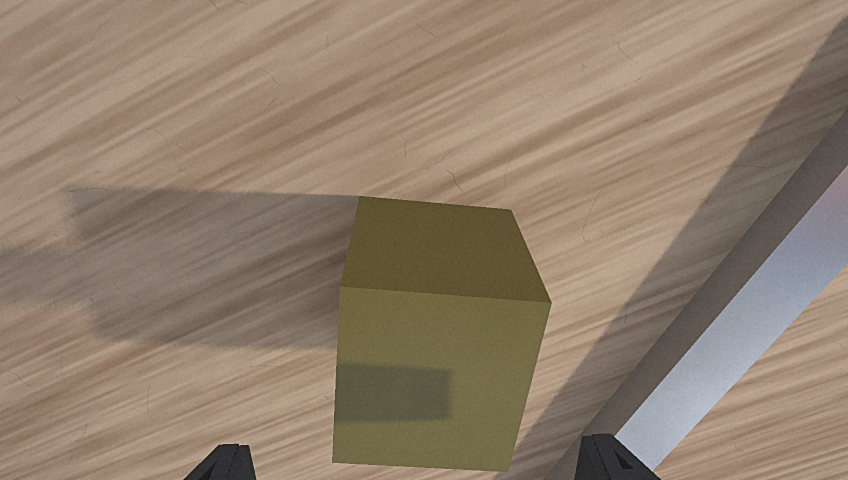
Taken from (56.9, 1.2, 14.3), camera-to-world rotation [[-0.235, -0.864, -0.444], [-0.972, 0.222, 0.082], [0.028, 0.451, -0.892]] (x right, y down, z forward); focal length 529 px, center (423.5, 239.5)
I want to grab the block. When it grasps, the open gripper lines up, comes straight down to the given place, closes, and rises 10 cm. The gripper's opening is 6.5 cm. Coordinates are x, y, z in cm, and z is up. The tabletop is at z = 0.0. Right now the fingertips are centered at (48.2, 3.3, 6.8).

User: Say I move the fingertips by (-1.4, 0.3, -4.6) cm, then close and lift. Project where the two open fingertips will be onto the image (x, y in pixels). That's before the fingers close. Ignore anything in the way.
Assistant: (306, 372) and (528, 366)

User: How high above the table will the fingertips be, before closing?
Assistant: 2.2 cm

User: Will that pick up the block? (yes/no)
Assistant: yes

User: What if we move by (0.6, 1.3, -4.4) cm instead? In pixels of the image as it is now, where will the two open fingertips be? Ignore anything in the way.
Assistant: (244, 327) and (482, 321)

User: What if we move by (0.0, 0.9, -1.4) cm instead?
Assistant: (235, 427) and (521, 419)

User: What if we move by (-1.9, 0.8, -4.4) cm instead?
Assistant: (291, 392) and (512, 386)

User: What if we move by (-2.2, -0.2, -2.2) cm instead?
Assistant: (315, 455) and (568, 448)
